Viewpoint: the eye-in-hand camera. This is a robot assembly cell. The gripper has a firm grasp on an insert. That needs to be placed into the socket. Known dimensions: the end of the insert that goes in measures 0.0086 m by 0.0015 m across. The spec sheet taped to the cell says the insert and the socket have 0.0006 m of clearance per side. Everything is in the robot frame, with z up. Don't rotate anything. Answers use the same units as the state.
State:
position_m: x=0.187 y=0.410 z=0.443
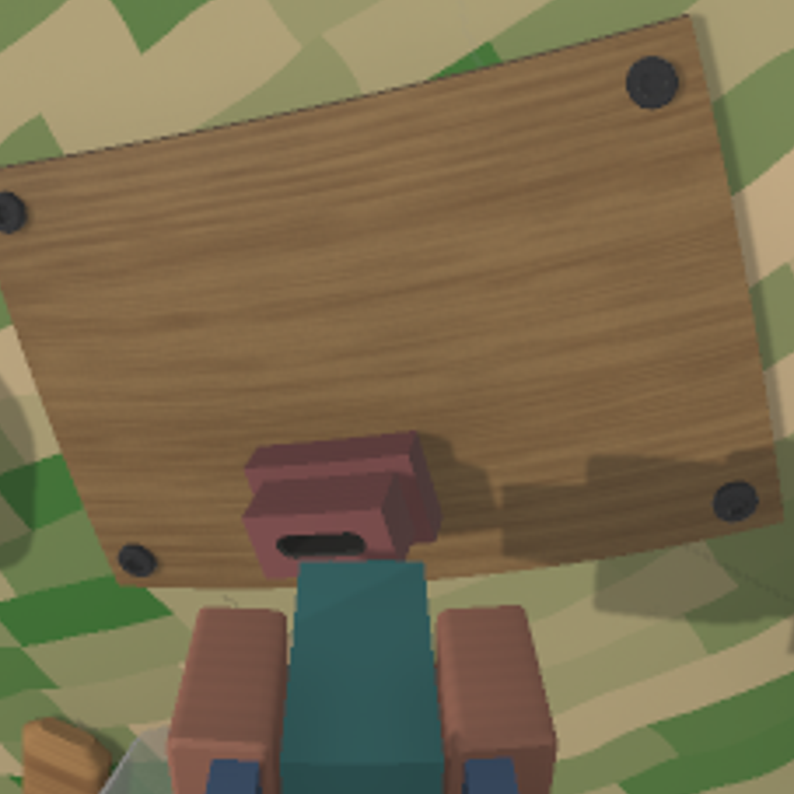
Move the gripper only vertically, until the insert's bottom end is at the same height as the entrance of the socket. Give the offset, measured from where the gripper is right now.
x=0.000 y=0.000 z=-0.003
